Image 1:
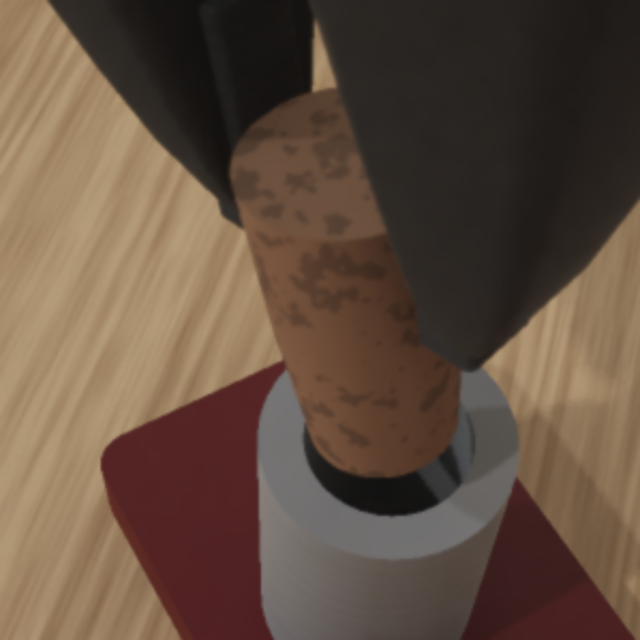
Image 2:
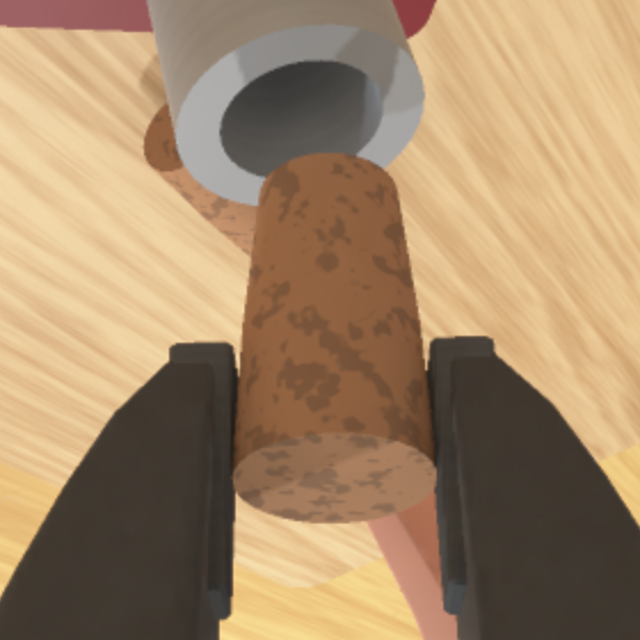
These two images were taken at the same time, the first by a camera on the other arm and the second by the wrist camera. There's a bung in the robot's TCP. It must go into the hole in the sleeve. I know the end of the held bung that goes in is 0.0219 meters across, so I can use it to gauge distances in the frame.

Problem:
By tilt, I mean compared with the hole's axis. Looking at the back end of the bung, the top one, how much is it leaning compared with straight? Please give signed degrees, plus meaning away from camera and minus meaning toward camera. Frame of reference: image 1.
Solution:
+7°
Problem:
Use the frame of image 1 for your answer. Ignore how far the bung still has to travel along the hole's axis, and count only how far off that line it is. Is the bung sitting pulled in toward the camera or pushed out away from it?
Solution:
Pulled in toward the camera, 3.4 mm.
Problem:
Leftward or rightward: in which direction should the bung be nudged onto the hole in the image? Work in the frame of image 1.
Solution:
Rightward
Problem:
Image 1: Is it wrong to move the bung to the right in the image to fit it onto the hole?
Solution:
No
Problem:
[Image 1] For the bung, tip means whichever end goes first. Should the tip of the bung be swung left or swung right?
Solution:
It should be swung left.
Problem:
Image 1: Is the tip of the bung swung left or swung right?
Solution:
It's swung right.
